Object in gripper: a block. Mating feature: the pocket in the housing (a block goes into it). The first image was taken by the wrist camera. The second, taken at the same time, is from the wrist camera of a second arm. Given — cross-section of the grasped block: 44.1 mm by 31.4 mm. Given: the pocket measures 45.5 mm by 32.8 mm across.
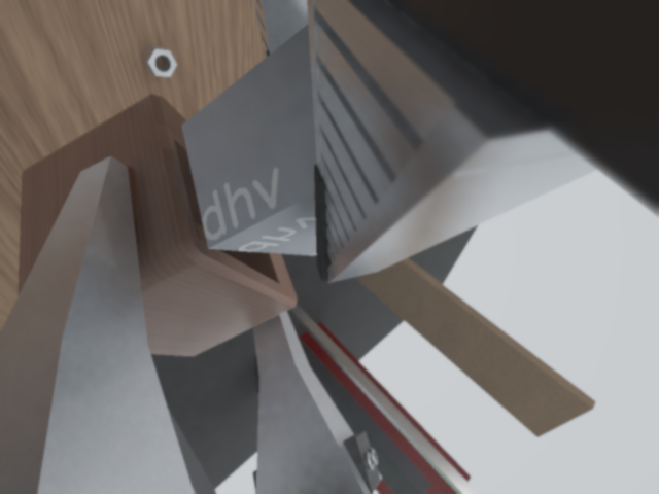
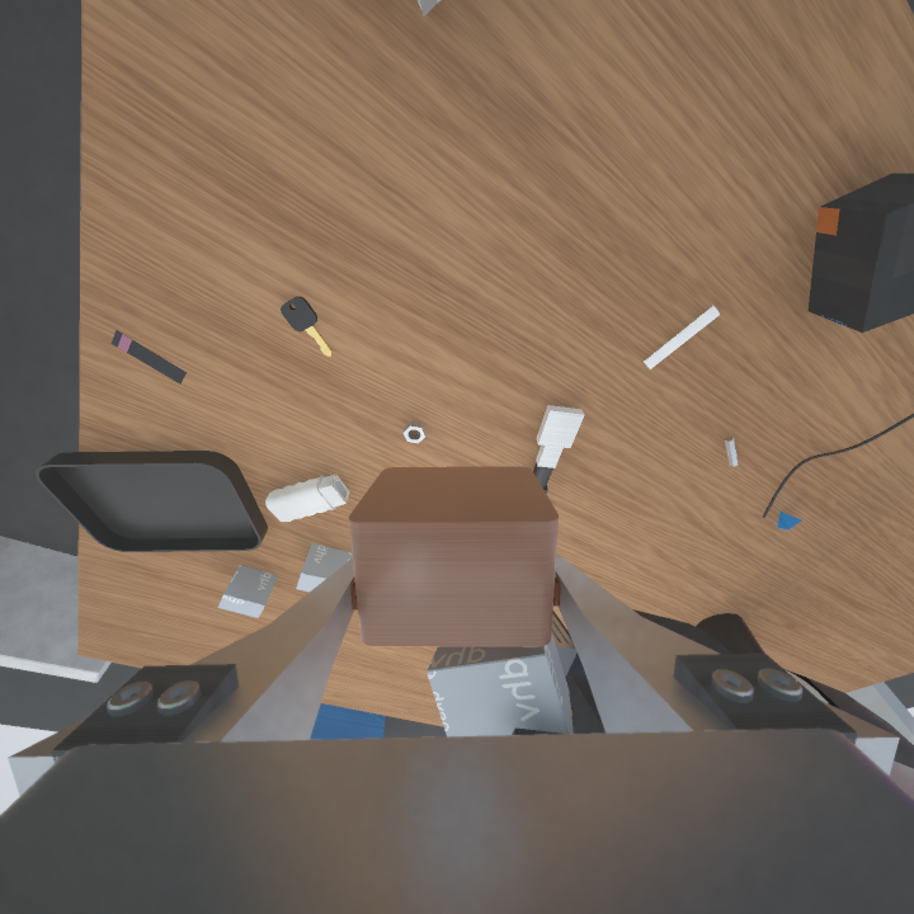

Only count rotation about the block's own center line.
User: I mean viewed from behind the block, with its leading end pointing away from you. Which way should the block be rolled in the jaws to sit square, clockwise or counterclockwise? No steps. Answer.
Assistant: clockwise
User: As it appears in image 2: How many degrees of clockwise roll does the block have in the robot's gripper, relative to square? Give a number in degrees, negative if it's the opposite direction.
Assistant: +22
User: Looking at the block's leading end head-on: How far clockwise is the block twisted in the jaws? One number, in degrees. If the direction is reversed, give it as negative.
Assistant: +22
